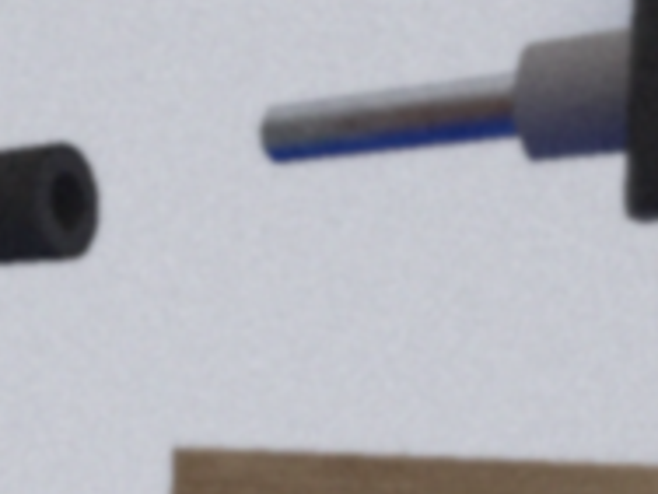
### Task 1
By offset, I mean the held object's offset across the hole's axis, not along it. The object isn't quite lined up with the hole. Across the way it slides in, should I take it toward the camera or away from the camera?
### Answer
toward
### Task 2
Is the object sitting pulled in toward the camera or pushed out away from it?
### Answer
Pushed out away from the camera, 2.4 mm.
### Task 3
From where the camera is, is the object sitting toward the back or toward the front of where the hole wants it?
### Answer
back
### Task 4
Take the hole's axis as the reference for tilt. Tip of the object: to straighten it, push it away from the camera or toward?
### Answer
Toward
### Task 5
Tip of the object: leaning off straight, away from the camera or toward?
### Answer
Away
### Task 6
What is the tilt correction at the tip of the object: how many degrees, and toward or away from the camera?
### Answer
2° toward the camera
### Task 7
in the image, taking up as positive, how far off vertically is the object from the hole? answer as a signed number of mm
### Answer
+3.0 mm
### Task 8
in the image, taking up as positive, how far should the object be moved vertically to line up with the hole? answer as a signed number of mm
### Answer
-3.0 mm
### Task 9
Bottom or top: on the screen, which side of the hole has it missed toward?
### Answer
top
